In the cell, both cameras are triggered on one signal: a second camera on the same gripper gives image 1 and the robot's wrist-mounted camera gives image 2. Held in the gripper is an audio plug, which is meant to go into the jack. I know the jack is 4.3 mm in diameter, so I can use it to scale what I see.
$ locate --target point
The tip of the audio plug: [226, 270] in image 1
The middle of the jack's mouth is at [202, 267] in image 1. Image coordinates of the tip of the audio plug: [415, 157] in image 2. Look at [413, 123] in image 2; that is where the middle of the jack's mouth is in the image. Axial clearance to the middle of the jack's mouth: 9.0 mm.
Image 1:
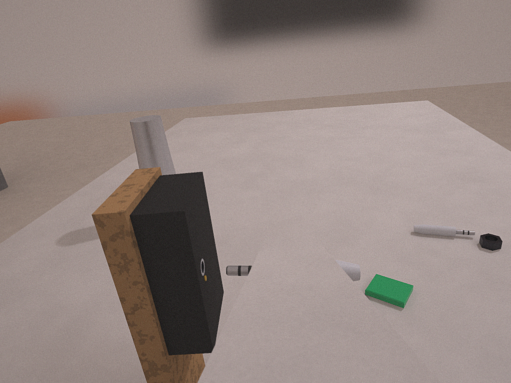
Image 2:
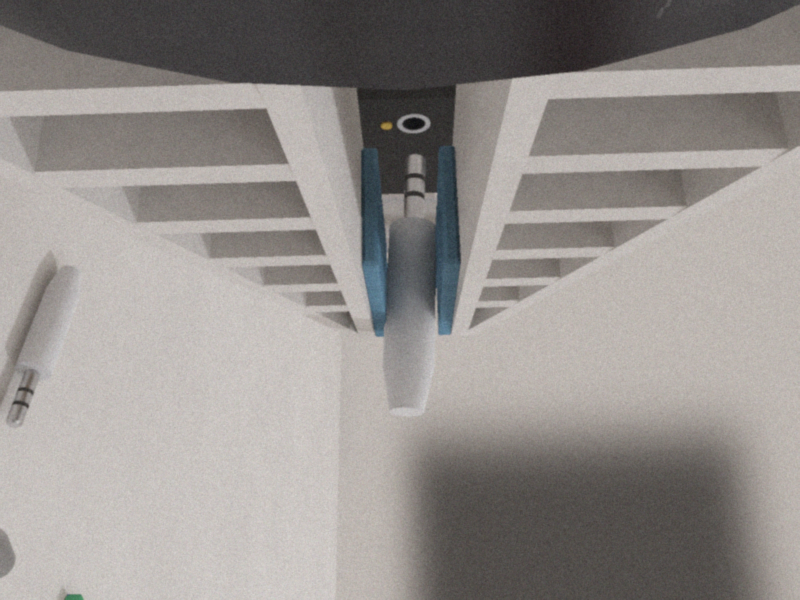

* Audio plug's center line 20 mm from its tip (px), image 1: [284, 271]
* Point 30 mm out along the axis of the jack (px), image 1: [286, 261]
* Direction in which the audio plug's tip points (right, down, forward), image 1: [-1.00, 0.01, 0.09]
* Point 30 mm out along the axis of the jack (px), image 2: [418, 276]
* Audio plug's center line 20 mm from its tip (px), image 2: [411, 261]
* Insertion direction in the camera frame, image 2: [-0.02, -0.94, 0.34]
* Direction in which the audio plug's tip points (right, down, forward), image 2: [0.04, -0.92, 0.39]
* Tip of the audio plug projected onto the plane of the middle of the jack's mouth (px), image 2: [414, 113]
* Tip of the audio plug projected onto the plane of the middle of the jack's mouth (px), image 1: [201, 272]
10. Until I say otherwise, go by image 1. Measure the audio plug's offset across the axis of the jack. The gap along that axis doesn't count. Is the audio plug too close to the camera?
Yes.
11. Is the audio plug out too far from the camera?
No
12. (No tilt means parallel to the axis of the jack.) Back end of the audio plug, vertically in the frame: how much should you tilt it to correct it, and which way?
5°, up
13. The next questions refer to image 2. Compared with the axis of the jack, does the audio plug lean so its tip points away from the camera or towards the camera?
Away
